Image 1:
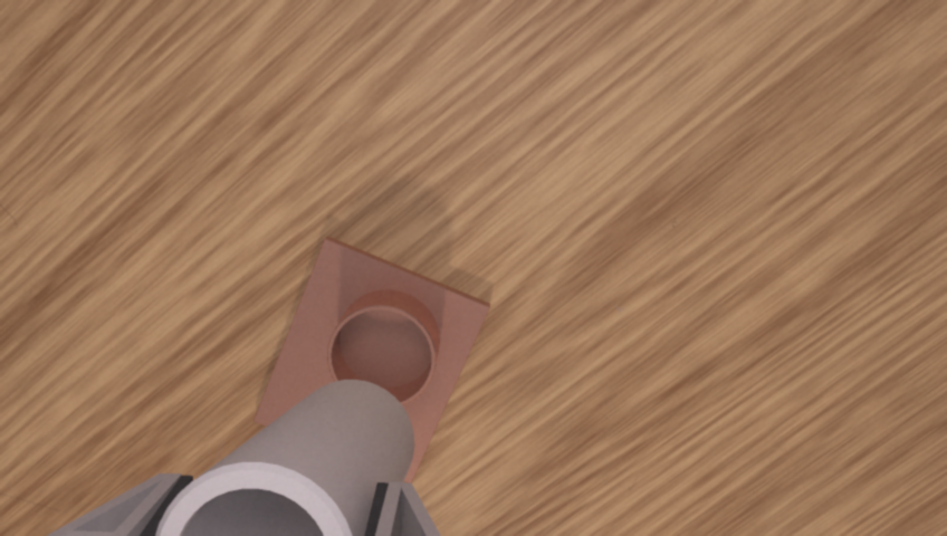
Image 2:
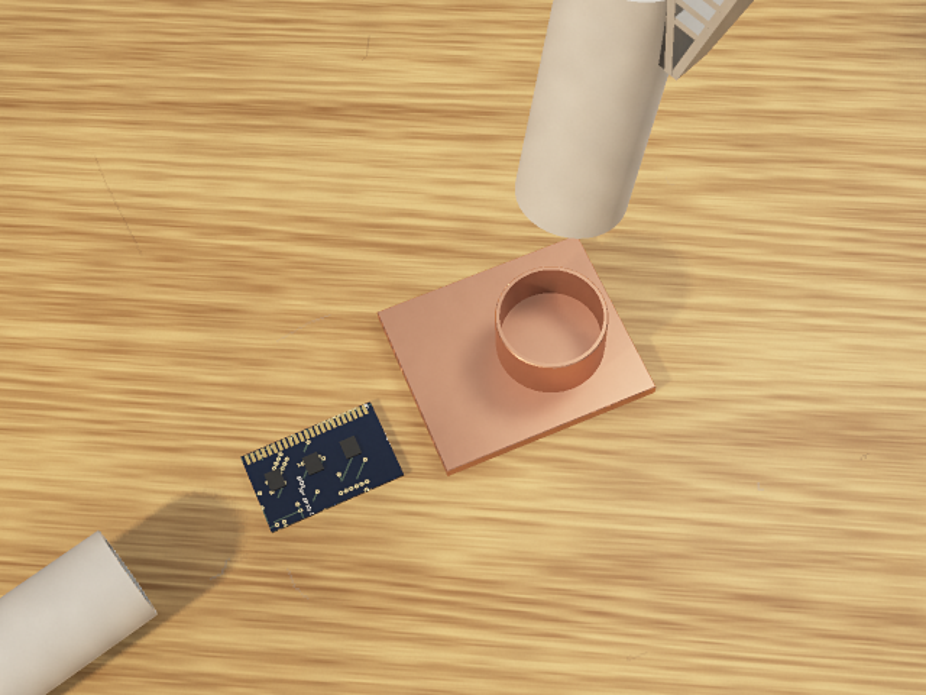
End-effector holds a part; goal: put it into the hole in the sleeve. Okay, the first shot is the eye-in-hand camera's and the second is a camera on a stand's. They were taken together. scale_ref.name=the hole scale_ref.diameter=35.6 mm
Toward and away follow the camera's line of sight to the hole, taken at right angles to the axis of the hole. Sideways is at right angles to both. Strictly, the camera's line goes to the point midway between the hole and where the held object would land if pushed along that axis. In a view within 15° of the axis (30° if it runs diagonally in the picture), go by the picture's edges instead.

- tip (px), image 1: (351, 442)
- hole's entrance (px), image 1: (381, 358)
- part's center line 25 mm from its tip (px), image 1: (332, 466)
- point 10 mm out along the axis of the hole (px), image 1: (377, 368)
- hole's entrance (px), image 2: (551, 315)
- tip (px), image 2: (571, 193)
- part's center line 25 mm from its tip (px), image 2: (586, 135)
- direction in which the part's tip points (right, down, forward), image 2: [-0.11, 0.56, 0.82]
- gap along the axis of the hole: 77.9 mm
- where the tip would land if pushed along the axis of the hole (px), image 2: (564, 311)
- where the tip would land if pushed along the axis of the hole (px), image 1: (387, 347)
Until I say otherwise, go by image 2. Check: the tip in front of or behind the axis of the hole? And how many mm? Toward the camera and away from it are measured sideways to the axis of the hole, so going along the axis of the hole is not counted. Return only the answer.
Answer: behind, 1.8 mm
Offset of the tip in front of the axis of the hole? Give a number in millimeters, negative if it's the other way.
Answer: -1.8
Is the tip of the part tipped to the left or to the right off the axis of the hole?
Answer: left
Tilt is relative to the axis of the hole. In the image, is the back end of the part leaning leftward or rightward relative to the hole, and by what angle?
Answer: Rightward, 7°
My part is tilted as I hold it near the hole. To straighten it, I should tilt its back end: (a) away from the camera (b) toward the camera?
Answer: b
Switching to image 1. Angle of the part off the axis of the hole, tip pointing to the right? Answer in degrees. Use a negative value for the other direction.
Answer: 5
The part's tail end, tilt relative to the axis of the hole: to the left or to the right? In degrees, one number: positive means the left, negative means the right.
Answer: 5
